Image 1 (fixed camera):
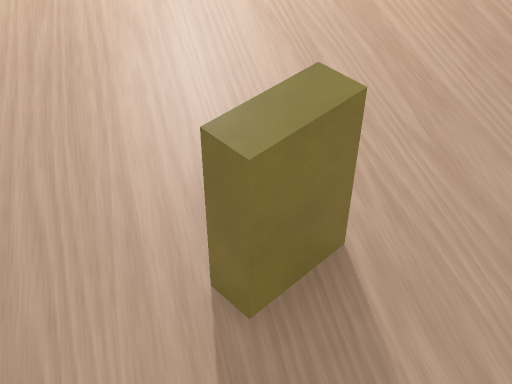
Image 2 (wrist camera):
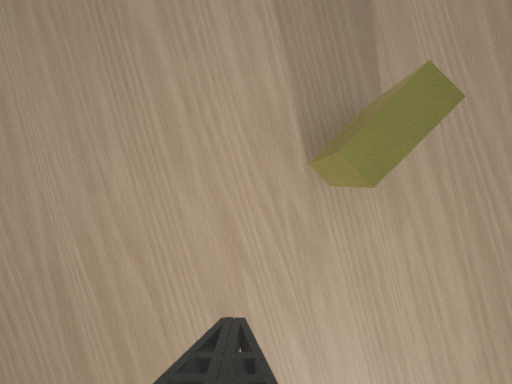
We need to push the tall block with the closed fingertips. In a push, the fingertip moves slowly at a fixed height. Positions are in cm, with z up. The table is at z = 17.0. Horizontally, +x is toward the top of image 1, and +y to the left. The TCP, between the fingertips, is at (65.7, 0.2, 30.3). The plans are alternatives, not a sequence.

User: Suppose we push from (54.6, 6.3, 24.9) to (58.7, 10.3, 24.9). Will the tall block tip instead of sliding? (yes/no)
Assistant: yes

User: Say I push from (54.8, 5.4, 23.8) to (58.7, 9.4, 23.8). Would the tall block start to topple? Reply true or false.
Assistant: true

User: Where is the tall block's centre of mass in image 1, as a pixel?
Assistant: (282, 194)

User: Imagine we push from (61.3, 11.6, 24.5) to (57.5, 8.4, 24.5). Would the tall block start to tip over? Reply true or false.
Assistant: true

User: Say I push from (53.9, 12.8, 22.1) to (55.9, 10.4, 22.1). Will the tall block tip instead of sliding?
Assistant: No

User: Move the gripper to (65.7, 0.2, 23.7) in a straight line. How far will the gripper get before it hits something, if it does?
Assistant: All the way

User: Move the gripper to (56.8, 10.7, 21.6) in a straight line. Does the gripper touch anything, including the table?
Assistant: Yes
